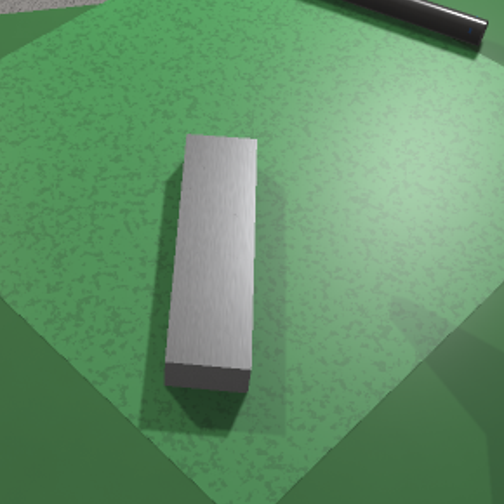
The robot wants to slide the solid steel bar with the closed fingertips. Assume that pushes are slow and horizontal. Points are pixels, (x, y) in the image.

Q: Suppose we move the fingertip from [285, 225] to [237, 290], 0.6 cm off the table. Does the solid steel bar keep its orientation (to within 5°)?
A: No.
